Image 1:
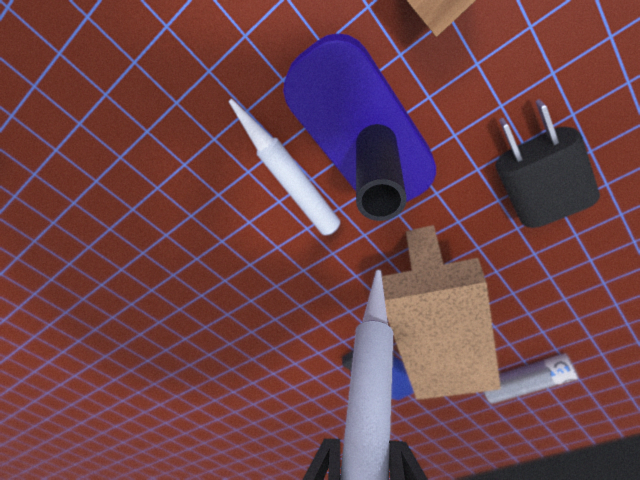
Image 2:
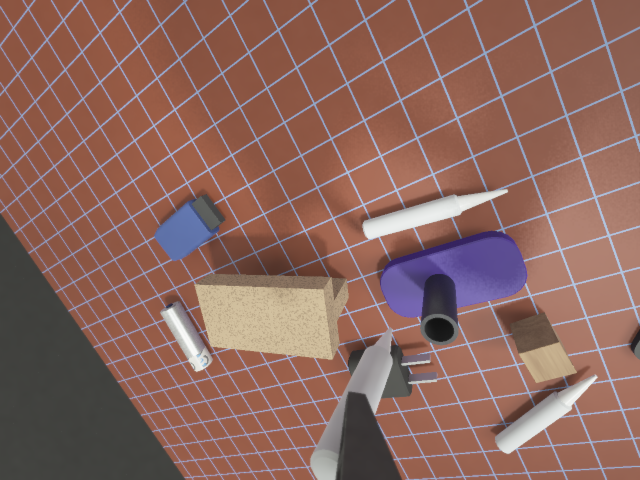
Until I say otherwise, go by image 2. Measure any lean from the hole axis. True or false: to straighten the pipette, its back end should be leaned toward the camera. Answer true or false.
false

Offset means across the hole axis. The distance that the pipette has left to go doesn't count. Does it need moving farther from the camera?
Yes.

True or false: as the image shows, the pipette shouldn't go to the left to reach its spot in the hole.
True

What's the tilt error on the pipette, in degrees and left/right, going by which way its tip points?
4.2° right

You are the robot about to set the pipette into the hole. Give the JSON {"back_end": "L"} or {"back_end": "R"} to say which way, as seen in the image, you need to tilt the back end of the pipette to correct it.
{"back_end": "R"}

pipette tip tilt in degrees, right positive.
4.2
